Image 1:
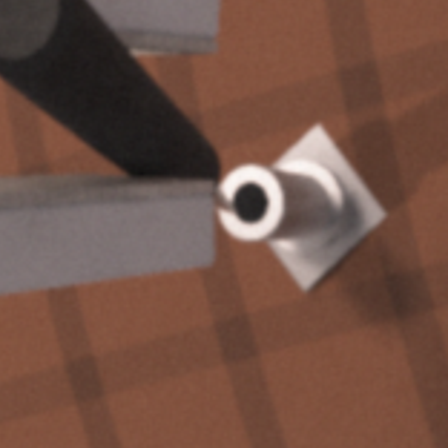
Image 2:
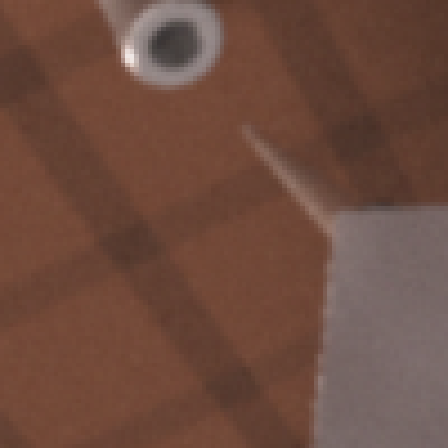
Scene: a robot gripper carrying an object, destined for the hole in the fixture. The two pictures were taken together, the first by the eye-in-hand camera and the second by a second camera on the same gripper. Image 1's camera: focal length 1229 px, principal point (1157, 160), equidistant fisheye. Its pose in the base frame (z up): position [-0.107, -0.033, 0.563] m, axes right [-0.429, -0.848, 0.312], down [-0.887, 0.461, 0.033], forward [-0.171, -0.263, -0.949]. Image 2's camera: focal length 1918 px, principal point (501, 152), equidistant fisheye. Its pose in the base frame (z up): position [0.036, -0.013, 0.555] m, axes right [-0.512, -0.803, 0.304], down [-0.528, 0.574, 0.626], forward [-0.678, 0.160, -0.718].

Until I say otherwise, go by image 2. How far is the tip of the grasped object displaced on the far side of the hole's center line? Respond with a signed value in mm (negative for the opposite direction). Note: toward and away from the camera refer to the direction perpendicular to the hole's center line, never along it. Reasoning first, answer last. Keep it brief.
Image 2: tip at (246, 128), hole at (176, 44)
Image 1: tip at (231, 210), hole at (250, 202)
Let g be the gap along the axis, d the offset away from image 2's camera, and s the offset to the right in image 2
s ≈ 2.4 mm
In image 2 it looks 11.1 mm out along the axis: 0.55 g + 0.84 d - 0.01 s = 11.1
In image 1 it looks 1.2 mm across the axis (down is positive): 0.96 d - 0.27 s = 1.2
Solving: g = 17.3 mm, d = 1.9 mm
=> 1.9

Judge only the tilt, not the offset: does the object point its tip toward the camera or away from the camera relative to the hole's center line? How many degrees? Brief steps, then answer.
Tip at (246, 128)
10 mm back along its center line: (286, 164)
If it were straight, that would be at (275, 180)
The difference has a component of 7.5 px toward the camera
At about 7.9 px/mm, that's 7.5 / 7.9 = 0.9 mm
Its back end leans asin(0.9 / 10) = 5° that way, so its tip points away from the camera
=> Away, 5°

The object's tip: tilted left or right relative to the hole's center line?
Left

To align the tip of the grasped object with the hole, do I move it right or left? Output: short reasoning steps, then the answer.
Tip at (246, 128), hole at (176, 44)
Gap along the axis ≈ 17.3 mm
Pushed straight in, it lands at (202, 46)
Its miss has a component of 22.0 px right
Scale that way ≈ 9.02 px/mm
Offset = 22.0 / 9.02 = 2.4 mm
=> Left
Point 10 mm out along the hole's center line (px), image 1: (229, 201)
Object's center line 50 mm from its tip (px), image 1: (144, 133)
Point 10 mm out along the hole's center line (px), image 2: (200, 90)
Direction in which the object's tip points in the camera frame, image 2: [-0.50, -0.37, 0.78]
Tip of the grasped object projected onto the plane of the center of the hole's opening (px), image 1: (267, 212)

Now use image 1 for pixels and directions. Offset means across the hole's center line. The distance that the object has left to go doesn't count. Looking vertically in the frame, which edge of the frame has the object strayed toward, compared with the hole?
The bottom edge

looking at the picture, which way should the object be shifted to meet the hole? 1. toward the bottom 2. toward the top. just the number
2
